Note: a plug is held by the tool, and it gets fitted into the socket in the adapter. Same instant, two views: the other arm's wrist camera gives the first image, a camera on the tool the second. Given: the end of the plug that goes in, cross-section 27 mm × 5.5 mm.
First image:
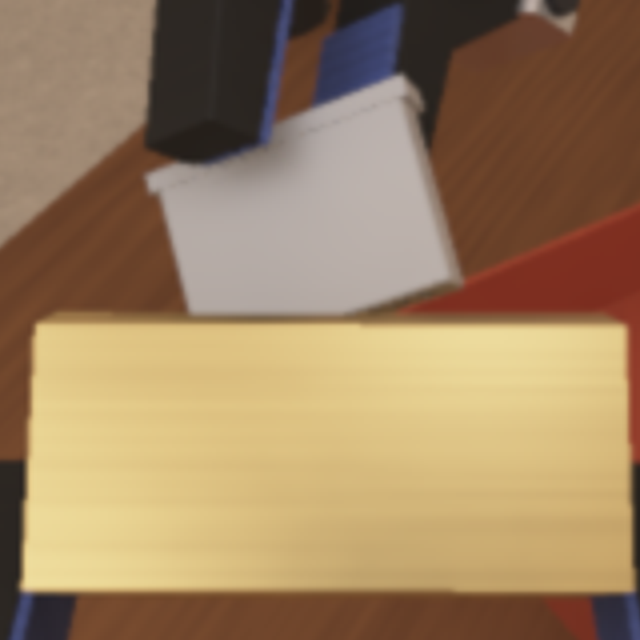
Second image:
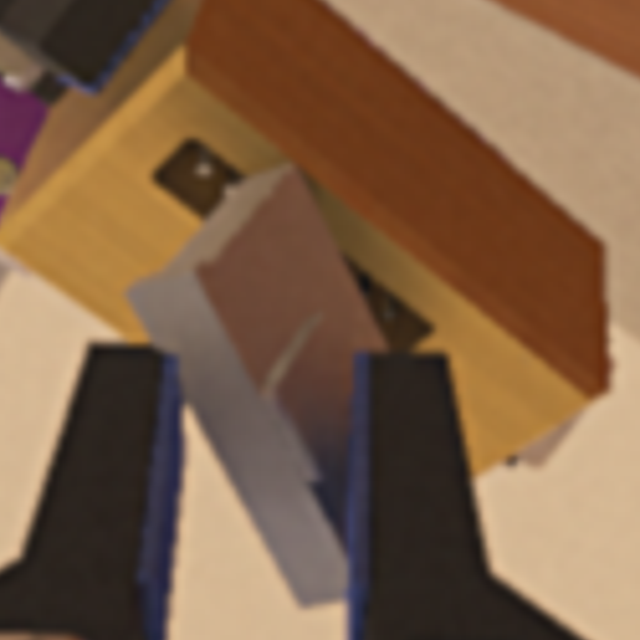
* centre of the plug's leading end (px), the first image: (331, 326)
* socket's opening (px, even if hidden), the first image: (281, 359)
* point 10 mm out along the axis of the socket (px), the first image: (282, 262)
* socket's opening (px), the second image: (296, 255)
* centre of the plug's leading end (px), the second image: (338, 311)
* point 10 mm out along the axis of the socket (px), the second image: (279, 332)
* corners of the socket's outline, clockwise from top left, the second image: (145, 177), (191, 133), (439, 329), (390, 365)
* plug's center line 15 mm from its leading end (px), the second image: (276, 408)
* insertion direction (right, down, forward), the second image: [0.13, -0.63, 0.77]
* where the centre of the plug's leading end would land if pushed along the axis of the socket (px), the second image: (343, 285)
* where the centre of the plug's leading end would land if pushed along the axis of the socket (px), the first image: (331, 361)

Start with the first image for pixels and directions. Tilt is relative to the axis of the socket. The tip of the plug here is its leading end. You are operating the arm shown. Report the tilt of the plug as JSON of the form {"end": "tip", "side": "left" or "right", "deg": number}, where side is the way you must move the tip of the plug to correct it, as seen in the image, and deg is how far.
{"end": "tip", "side": "left", "deg": 15}

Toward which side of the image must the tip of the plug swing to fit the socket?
Left

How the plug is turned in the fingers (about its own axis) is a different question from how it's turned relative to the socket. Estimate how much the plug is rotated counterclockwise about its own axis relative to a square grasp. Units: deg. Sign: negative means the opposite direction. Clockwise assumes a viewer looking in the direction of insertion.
29

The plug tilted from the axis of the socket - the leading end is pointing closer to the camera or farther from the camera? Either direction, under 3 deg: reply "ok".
ok

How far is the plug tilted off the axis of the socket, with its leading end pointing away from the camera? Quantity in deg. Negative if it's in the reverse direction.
1

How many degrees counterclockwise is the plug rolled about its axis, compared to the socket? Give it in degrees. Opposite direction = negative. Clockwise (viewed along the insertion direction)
-19

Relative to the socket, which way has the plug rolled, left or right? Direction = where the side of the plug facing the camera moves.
left

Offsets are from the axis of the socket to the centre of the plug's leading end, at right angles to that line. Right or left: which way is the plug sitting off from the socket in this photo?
right

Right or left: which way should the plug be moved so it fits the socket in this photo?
left

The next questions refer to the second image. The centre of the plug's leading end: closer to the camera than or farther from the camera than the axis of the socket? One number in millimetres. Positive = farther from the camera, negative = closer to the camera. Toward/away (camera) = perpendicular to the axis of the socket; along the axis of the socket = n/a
2

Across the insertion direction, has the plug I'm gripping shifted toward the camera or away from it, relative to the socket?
It has shifted away from the camera.
